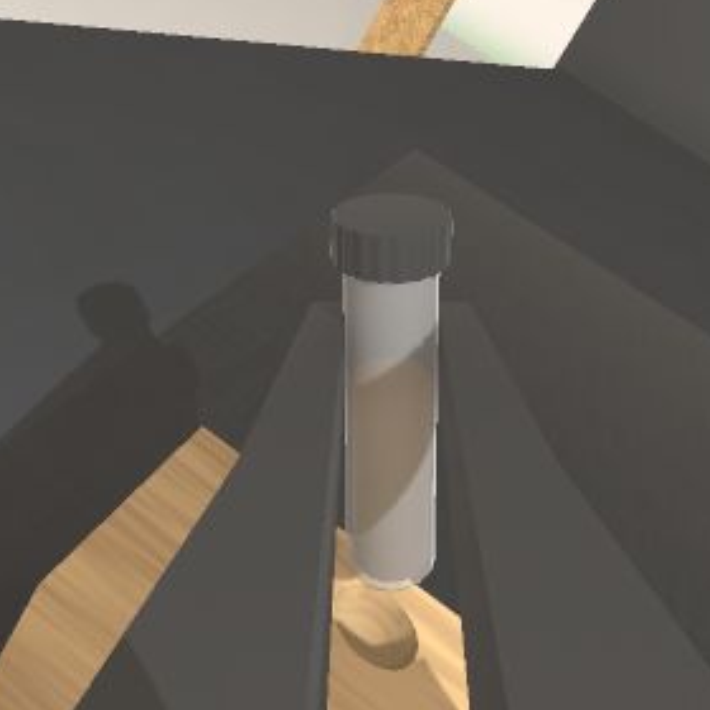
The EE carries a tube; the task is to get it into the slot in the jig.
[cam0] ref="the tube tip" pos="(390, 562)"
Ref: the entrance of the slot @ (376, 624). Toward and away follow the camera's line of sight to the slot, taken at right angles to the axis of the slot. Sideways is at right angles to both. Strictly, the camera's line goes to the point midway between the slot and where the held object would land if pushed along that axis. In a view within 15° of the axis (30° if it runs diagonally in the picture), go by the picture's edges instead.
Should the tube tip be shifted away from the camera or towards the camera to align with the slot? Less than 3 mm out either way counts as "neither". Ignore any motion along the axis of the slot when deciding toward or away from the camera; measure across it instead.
neither

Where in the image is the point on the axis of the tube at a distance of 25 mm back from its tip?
(390, 418)

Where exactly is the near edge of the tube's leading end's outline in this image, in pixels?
(375, 589)

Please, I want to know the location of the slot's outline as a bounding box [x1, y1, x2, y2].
[333, 583, 417, 670]

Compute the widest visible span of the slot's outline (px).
102 px

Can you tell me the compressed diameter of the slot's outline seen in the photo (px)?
65 px

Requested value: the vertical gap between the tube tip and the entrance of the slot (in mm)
9.8 mm

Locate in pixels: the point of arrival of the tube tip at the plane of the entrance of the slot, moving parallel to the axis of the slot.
(360, 606)

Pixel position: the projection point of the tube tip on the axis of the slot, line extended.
(406, 580)
